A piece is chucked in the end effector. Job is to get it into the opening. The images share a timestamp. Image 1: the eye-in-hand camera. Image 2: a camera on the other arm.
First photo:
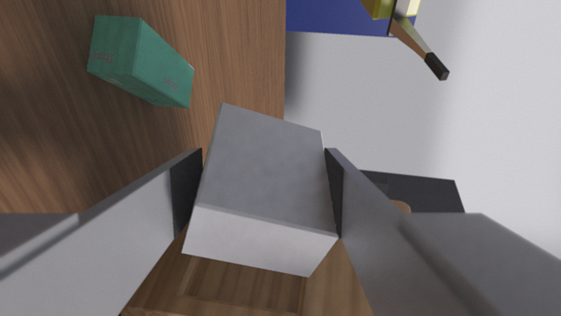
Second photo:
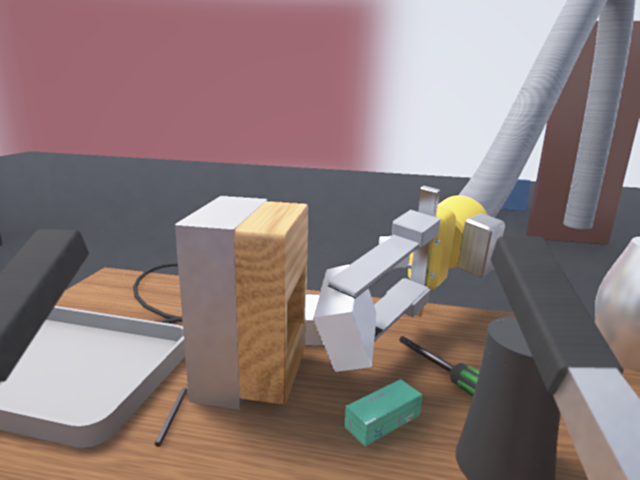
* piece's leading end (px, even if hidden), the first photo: [252, 205]
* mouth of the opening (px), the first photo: [254, 240]
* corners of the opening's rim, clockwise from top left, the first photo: [223, 189], [311, 200], [297, 311], [182, 292]
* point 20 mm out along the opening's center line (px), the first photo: [252, 212]
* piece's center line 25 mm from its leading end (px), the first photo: [270, 163]
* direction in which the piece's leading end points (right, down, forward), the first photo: [-0.33, 0.72, 0.61]
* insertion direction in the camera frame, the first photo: [0.00, 0.76, 0.65]
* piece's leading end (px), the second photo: [329, 318]
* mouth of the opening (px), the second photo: [296, 314]
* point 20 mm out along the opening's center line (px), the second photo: [323, 317]
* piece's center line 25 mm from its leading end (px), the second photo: [362, 312]
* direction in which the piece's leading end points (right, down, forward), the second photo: [-0.93, 0.22, 0.30]
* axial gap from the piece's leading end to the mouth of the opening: 25 mm
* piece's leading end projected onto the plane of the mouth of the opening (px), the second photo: [296, 314]
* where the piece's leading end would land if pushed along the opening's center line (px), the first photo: [254, 240]
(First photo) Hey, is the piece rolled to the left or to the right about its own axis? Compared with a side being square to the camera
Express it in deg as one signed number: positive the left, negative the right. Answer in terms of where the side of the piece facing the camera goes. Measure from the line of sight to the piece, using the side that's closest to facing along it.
-14
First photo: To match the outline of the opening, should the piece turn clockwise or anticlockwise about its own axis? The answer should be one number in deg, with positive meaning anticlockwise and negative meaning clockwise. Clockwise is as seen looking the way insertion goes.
-9
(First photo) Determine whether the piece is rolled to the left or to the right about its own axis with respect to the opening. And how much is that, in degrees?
right, 9°
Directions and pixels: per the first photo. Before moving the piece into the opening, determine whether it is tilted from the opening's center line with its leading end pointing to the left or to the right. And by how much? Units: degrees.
left, 19°
